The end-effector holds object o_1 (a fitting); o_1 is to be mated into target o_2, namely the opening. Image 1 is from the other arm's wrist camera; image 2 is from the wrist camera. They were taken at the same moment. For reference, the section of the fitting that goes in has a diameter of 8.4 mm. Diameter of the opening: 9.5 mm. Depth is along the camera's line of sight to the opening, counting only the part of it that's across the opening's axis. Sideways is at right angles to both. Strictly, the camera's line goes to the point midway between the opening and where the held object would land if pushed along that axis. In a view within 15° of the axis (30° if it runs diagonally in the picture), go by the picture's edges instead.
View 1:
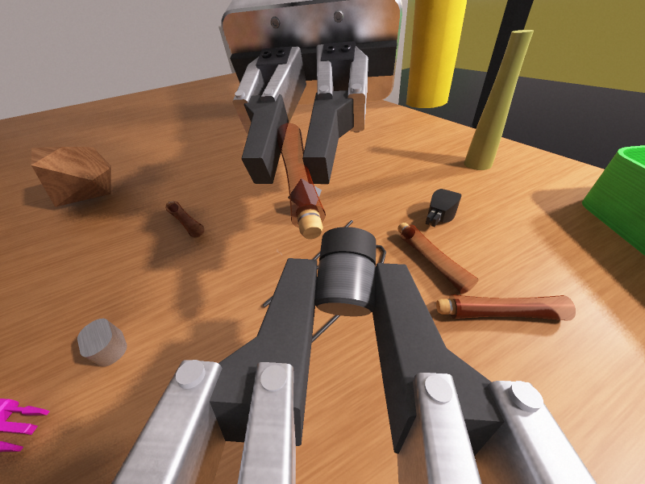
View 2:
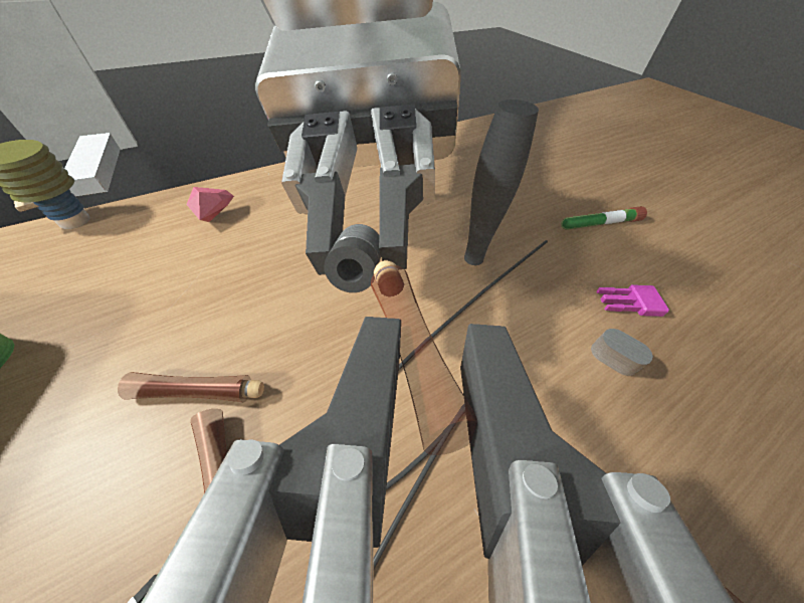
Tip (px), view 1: (312, 233)
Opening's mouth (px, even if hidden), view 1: (348, 241)
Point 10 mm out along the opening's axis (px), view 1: (350, 217)
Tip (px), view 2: (384, 269)
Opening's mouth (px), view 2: (349, 270)
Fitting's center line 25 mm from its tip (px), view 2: (403, 315)
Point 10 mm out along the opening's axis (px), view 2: (343, 284)
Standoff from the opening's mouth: 1.3 mm
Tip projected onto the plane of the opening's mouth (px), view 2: (385, 267)
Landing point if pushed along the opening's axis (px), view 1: (311, 236)

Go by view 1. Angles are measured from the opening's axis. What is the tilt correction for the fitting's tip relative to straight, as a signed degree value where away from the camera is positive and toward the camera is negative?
+10°

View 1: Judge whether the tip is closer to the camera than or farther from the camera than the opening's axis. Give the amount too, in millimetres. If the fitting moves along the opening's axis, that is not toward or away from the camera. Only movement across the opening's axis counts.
0.4 mm closer

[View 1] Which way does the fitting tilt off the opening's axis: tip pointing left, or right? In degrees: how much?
18 deg right

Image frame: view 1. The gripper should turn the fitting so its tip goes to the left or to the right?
So the tip goes to the left.
